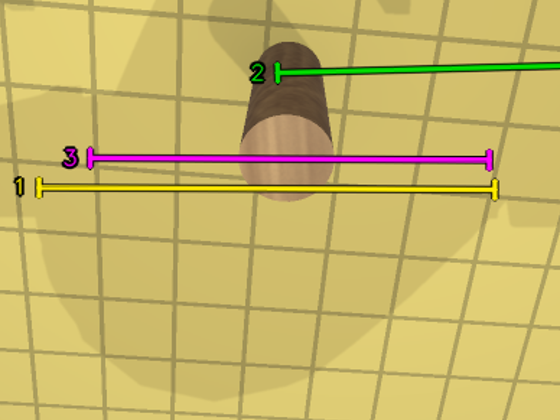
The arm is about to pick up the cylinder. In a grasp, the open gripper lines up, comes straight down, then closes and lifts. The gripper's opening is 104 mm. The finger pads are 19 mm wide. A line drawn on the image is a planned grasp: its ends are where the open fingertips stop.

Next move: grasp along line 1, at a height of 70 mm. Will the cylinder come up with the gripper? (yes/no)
no
